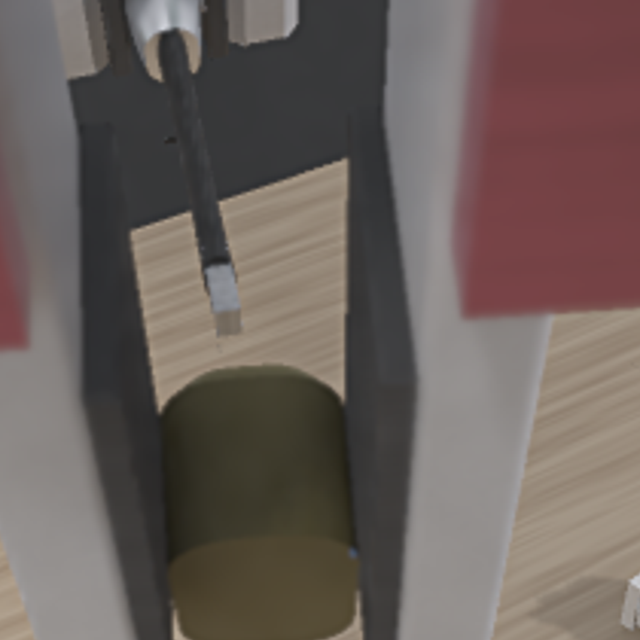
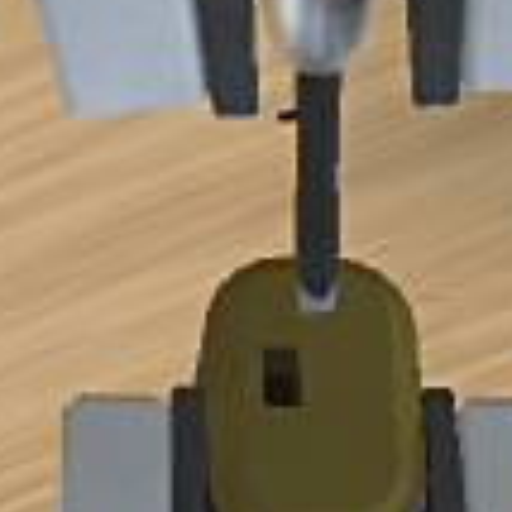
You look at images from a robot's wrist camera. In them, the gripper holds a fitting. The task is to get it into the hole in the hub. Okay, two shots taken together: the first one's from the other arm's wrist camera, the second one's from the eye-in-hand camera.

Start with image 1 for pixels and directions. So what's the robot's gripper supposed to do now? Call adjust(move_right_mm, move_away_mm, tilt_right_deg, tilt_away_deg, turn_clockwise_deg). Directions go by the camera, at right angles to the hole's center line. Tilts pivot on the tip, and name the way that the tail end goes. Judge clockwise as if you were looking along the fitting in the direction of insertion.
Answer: adjust(-1.1, -1.1, 7, -1, 0)
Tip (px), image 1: (229, 323)
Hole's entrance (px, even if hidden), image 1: (223, 430)
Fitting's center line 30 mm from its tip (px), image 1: (172, 56)
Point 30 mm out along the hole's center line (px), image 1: (204, 139)
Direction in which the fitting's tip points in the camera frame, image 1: [0.19, 0.92, -0.35]
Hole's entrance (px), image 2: (281, 375)
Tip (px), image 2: (316, 285)
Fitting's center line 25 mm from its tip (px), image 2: (317, 72)
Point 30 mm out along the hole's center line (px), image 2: (339, 149)
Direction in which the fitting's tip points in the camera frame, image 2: [-0.04, 0.53, 0.84]
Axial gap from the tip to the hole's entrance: 11.2 mm
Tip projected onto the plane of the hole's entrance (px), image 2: (296, 361)
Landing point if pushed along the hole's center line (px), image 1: (236, 435)
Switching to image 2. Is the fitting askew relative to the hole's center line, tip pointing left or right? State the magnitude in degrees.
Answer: Right, 7°
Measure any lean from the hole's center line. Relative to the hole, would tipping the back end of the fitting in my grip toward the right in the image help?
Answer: Yes
